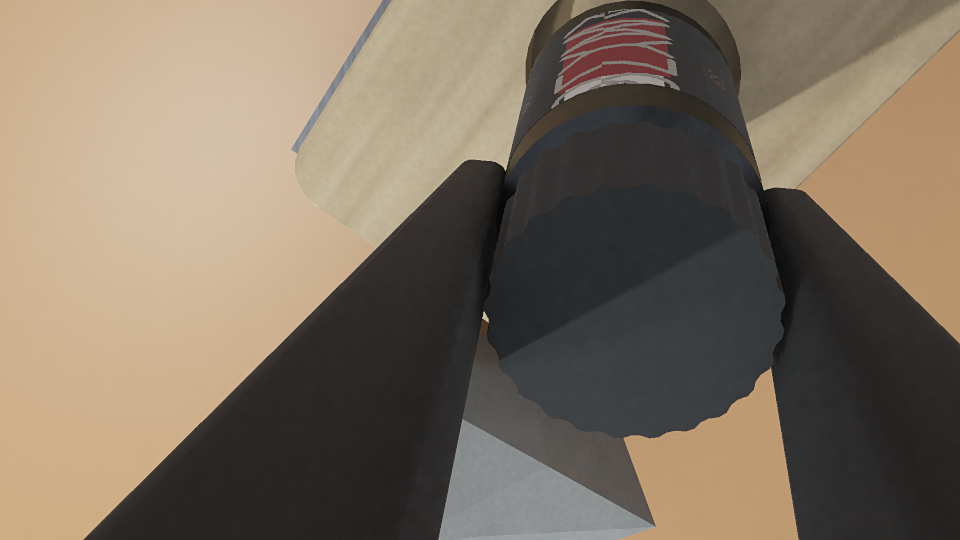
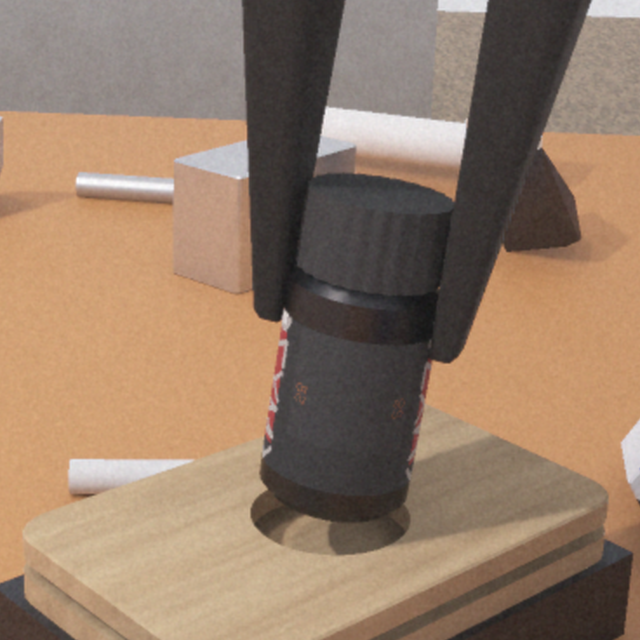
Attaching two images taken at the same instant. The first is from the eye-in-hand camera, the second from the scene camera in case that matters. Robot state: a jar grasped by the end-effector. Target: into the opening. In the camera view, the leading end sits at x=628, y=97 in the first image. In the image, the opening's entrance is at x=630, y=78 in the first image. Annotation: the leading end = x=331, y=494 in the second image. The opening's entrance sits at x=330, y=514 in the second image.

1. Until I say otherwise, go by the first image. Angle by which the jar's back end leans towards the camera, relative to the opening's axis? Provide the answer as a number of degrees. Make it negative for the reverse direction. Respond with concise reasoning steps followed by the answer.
Leading end at x=628, y=97
30 mm back along its center line: x=629, y=211
If it were straight, that would be at x=594, y=230
The difference has a component of 24.9 px nearer to the camera
At about 9.68 px/mm, that's 24.9 / 9.68 = 2.6 mm
Its back end leans asin(2.6 / 30) = 5° that way, so its leading end points further from the camera
Final answer: 5
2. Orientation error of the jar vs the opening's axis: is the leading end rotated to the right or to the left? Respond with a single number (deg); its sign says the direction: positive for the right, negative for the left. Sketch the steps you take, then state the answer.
Leading end at x=628, y=97
30 mm back along its center line: x=629, y=211
If it were straight, that would be at x=594, y=230
The difference has a component of 29.3 px to the right
At about 11.28 px/mm, that's 29.3 / 11.28 = 2.6 mm
Its back end leans asin(2.6 / 30) = 5° that way, so its leading end points to the left
Final answer: -5
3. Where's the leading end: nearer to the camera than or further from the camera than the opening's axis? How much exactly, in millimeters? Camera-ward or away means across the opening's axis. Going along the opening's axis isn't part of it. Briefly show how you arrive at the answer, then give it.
The first image: leading end at x=628, y=97, opening at x=630, y=78
The second image: leading end at x=331, y=494, opening at x=330, y=514
Let g be the gap along the axis, d the offset away from the first image's camera, and s the offset to the right in the first image
s ≈ 0.3 mm
In the first image it looks 2.1 mm out along the axis: 0.39 g + 0.92 d = 2.1
In the second image it looks 3.1 mm out along the axis: 0.88 g - 0.44 d - 0.17 s = 3.1
Solving: g = 3.9 mm, d = 0.6 mm
Final answer: 0.6 mm further
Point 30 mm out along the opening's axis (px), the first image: x=598, y=202
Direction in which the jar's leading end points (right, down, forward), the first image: [0.12, -0.48, 0.87]
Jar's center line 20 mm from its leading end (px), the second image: x=351, y=373
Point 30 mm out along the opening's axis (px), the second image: x=338, y=334
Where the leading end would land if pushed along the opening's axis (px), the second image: x=330, y=516
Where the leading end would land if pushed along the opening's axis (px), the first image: x=631, y=83
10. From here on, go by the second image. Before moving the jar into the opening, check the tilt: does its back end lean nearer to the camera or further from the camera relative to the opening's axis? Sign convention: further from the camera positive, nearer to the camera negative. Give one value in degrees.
3
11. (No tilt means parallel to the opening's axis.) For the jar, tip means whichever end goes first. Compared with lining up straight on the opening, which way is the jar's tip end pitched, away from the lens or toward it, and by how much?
Toward the lens, 3°
